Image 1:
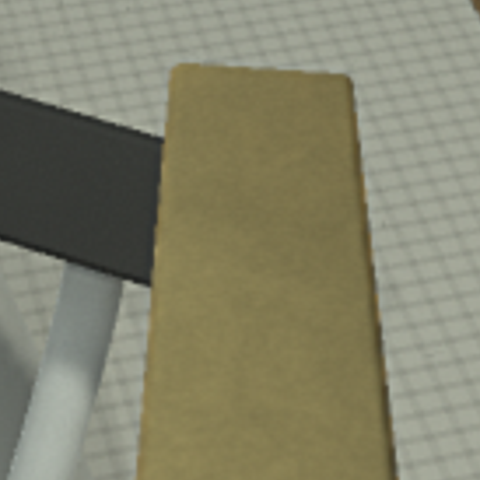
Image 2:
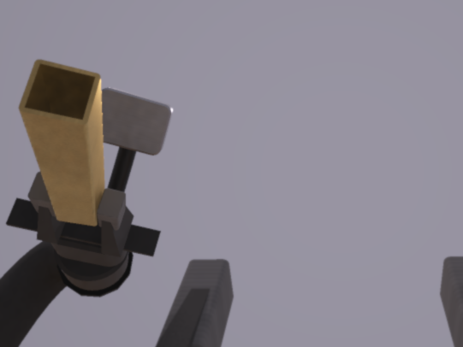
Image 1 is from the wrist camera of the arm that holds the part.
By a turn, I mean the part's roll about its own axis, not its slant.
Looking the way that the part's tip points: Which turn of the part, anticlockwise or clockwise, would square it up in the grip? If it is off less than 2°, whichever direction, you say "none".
anticlockwise

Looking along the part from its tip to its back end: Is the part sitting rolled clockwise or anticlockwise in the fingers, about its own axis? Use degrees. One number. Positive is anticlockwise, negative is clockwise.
5

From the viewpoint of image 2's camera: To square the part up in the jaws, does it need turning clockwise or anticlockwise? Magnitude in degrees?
clockwise, 5°
